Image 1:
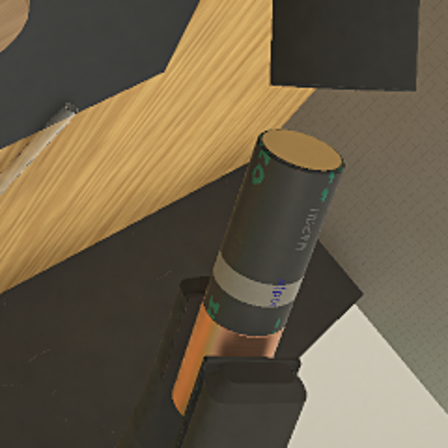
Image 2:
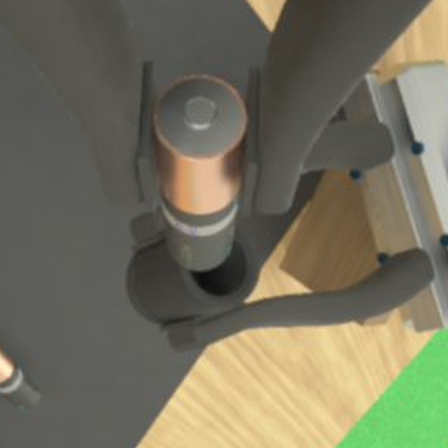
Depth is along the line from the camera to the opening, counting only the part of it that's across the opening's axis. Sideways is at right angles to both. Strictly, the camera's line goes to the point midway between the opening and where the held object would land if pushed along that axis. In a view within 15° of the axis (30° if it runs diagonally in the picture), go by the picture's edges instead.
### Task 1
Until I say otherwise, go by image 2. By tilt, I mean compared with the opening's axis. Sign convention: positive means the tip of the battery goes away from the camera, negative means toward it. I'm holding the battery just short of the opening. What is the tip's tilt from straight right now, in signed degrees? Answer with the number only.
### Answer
18
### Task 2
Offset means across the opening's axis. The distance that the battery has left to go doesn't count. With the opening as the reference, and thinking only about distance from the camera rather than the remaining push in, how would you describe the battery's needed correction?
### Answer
Further from the camera
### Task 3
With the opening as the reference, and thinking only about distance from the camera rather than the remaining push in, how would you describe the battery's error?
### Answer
Closer to the camera than the target
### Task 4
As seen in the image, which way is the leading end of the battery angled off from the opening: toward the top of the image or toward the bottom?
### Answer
bottom
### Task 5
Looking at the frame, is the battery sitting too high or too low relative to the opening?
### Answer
Too high
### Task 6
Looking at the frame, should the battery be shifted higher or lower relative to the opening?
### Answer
Lower
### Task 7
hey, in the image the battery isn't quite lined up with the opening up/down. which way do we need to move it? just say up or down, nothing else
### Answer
down
